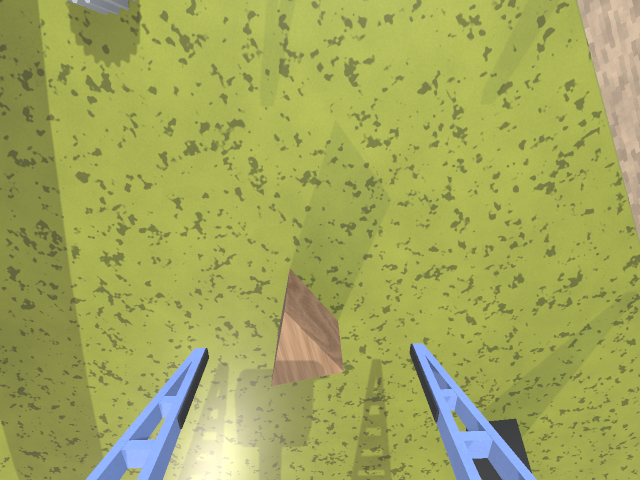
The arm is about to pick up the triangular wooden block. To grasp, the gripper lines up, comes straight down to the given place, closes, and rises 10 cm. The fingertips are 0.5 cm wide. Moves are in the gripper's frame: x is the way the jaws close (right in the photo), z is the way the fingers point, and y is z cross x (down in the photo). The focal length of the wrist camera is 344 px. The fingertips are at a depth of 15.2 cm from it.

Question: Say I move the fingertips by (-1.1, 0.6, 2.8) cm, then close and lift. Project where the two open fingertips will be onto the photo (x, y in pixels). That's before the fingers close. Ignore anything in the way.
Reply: (203, 324) and (373, 321)

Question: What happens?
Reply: It's held firmly, and lifts cleanly.

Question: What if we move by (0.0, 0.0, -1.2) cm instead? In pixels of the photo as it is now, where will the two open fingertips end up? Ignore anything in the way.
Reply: (200, 373) and (417, 368)

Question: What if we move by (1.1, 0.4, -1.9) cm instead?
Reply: (224, 395) and (449, 389)

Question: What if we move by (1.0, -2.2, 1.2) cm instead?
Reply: (230, 293) and (428, 290)
